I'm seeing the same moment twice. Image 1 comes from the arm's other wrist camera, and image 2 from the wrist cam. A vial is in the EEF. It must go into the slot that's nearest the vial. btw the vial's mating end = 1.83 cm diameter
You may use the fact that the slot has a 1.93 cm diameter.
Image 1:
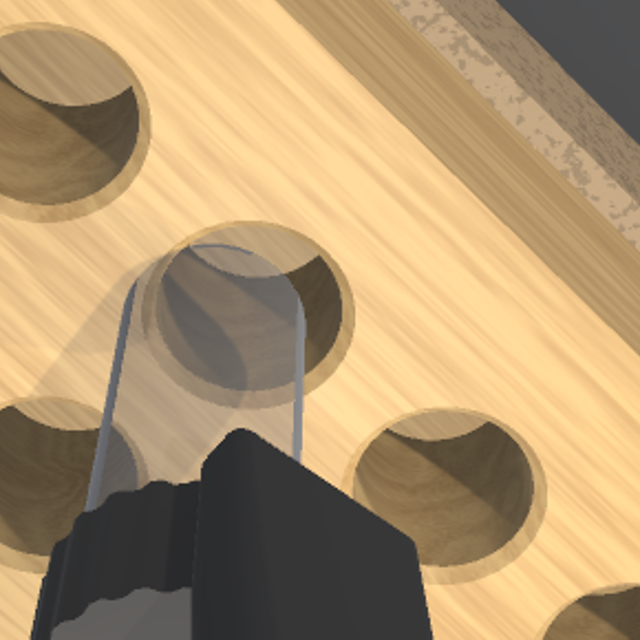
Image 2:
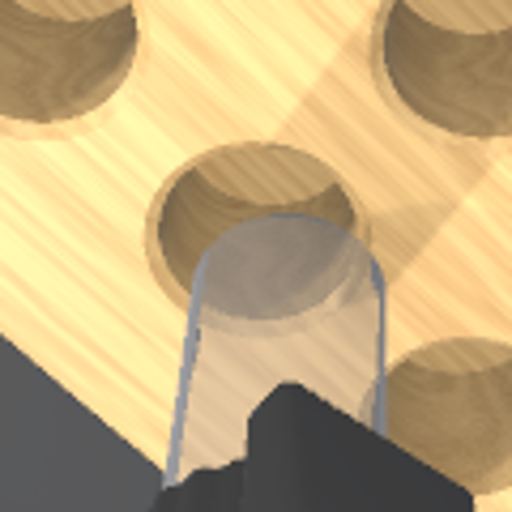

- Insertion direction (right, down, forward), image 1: [0.00, -0.30, 0.95]
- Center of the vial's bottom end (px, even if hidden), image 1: (214, 320)
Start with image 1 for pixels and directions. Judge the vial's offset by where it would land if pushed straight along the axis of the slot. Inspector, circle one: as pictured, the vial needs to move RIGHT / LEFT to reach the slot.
Right
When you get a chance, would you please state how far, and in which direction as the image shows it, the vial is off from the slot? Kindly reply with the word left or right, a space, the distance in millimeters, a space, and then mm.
left 3.4 mm
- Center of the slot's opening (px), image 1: (248, 316)
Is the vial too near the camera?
Yes
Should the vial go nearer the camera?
No
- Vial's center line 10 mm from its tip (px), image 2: (285, 349)
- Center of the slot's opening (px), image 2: (257, 242)
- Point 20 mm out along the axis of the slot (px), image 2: (245, 355)
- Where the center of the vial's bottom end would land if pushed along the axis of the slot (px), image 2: (291, 265)
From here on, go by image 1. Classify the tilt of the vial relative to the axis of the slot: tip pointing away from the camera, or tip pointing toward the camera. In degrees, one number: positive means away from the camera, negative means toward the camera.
0
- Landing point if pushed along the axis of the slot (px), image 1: (216, 294)
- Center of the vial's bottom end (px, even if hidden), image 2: (289, 292)
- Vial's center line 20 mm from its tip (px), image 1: (201, 436)
